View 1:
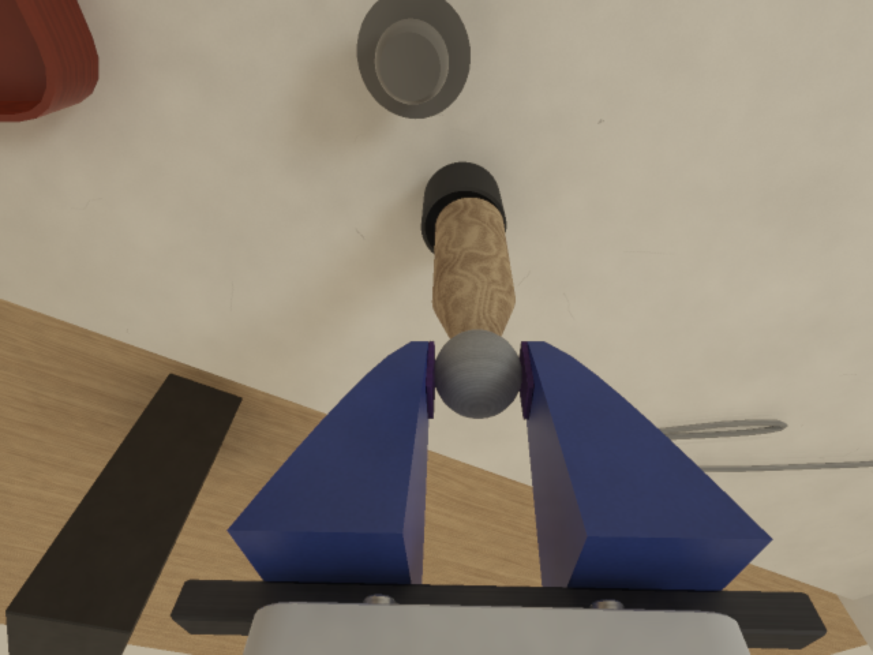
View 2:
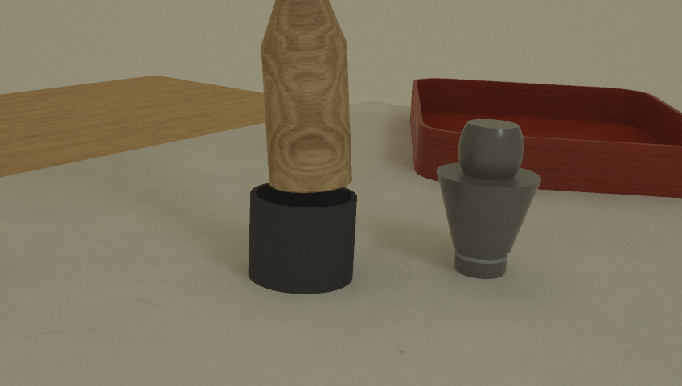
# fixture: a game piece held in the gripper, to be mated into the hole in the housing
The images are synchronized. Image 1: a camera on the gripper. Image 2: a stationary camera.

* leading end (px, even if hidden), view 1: [469, 227]
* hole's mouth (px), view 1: [463, 228]
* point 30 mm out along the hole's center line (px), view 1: [466, 268]
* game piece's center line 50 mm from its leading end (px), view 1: [474, 316]
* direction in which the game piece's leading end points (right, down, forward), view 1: [0.01, -0.68, 0.73]
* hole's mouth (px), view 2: [303, 194]
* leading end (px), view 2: [310, 182]
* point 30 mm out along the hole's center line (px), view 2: [307, 100]
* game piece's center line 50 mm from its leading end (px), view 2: [302, 22]
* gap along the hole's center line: 4.3 mm
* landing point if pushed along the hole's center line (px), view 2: [310, 196]
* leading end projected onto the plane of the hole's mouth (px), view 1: [469, 222]
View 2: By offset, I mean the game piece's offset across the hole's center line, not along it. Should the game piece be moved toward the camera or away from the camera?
away from the camera
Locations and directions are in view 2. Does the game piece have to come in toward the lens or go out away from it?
out
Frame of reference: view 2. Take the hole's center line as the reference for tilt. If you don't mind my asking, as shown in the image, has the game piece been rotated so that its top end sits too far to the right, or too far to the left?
Its top end sits 5° too far to the left.
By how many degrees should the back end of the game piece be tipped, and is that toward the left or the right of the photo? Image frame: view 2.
5°, toward the right.
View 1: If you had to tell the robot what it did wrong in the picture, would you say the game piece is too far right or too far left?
I'd say it's too far right.
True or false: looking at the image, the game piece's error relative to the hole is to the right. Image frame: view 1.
True
